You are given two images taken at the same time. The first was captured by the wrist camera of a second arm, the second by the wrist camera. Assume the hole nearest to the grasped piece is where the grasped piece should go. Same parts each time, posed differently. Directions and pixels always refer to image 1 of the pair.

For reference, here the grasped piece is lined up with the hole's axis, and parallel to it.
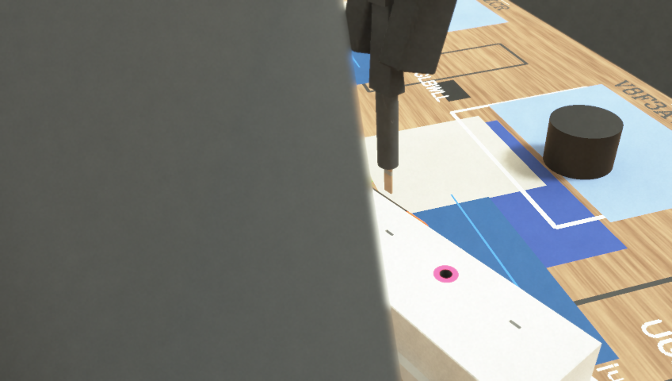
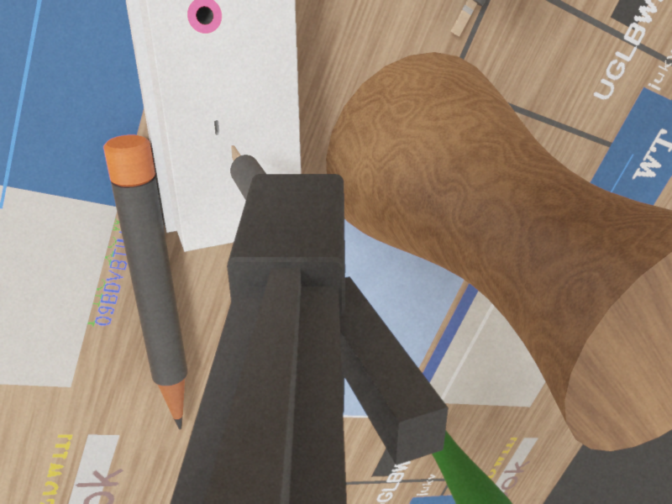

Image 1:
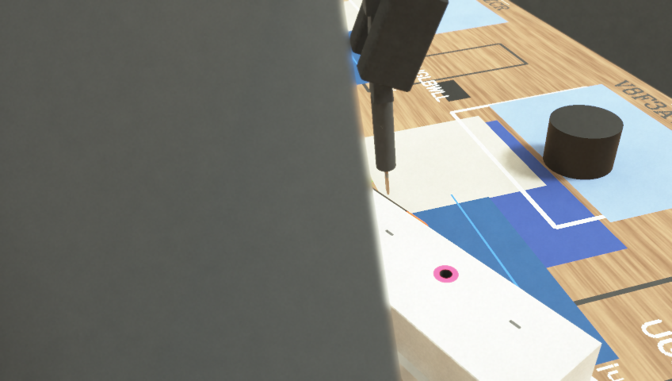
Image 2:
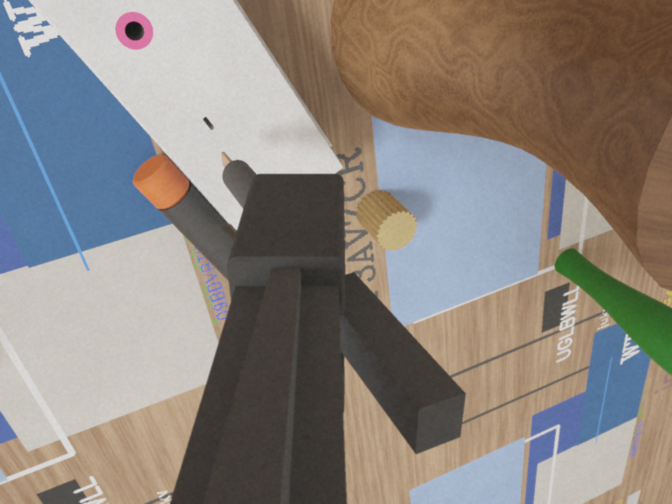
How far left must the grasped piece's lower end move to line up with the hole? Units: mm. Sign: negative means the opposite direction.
0

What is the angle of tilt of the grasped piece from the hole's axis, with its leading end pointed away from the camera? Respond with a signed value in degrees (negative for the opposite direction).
3

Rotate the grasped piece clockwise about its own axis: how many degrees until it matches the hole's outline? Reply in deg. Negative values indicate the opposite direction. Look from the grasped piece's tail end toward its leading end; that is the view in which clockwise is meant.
-31

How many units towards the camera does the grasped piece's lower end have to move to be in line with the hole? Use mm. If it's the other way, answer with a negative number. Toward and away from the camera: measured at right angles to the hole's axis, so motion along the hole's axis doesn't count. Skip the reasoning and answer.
3

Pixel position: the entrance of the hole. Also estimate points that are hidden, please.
(389, 232)

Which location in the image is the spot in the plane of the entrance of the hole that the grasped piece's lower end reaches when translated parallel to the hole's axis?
(388, 226)

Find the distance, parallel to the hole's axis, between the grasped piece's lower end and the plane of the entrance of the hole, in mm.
17 mm

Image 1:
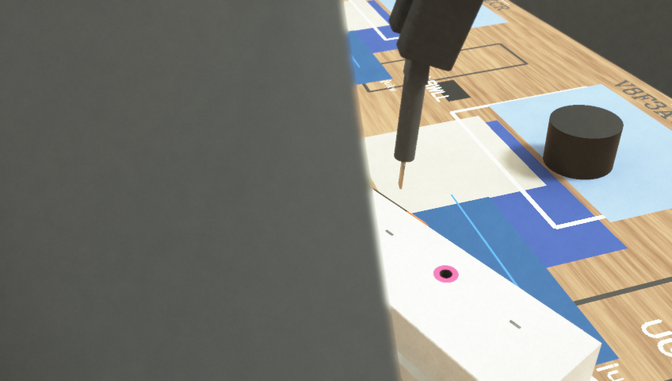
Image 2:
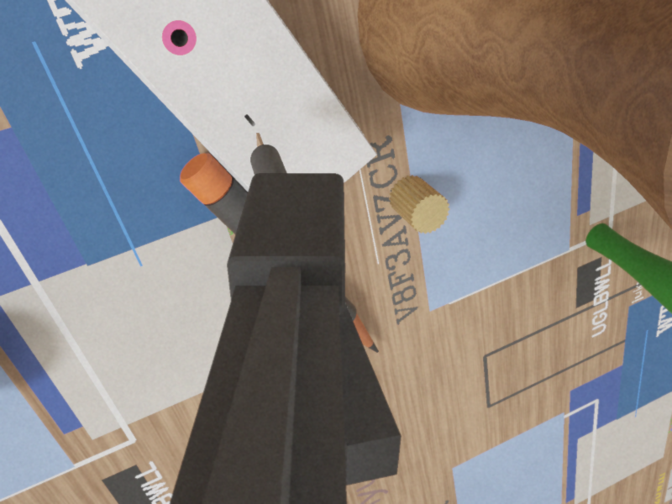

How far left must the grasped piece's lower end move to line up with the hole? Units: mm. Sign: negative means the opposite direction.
4

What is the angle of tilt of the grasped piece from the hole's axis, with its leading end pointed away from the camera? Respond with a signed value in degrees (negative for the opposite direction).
-4

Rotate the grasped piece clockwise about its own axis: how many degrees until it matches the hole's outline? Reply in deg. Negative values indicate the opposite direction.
-35

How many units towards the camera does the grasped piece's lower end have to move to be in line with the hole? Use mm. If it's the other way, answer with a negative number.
-3

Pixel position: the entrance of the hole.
(389, 232)

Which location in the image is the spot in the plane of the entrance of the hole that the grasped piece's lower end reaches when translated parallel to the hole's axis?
(400, 237)

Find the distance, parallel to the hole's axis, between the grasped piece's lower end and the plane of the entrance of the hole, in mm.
23 mm

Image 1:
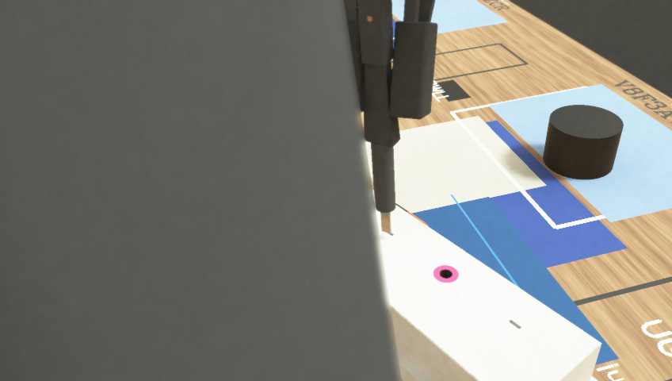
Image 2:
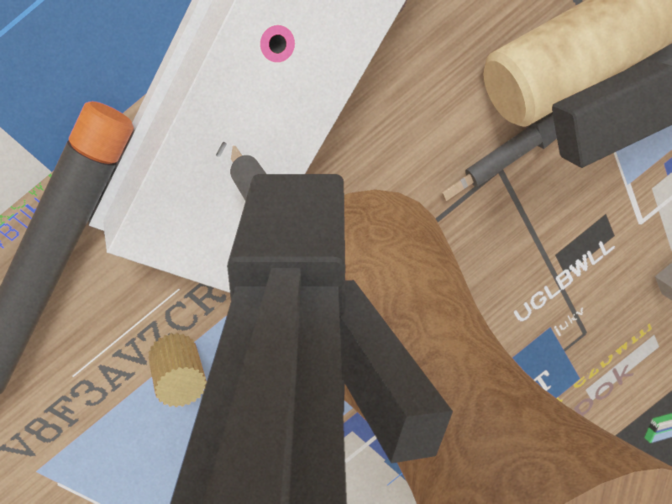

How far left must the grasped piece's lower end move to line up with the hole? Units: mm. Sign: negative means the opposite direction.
-1

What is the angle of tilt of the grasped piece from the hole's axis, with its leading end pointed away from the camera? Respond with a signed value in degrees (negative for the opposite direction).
0

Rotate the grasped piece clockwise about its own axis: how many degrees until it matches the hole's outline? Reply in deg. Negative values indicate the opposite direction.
21

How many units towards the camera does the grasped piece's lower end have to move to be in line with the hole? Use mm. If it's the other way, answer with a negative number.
-2

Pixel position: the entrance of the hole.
(389, 232)

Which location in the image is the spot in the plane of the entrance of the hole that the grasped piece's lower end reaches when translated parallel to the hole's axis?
(386, 236)

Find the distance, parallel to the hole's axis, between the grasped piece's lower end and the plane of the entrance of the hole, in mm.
2 mm

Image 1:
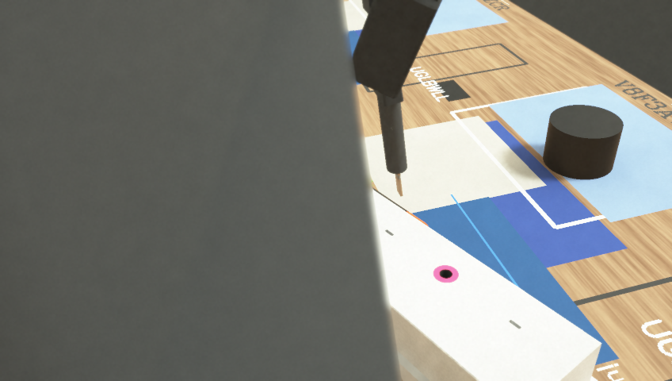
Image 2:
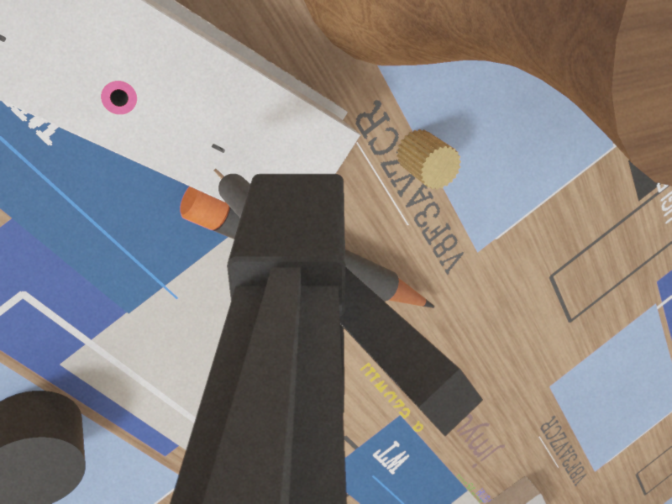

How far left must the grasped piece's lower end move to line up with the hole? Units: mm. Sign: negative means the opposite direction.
4

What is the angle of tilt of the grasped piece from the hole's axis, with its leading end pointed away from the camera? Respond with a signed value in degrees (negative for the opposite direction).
4

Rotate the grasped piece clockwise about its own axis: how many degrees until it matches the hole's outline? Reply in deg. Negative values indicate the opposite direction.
-22

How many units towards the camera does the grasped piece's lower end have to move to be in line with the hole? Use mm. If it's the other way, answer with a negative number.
-2

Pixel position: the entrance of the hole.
(389, 232)

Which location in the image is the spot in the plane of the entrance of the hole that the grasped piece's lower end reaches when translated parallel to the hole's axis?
(400, 236)

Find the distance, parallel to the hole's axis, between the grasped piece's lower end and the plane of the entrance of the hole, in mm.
20 mm
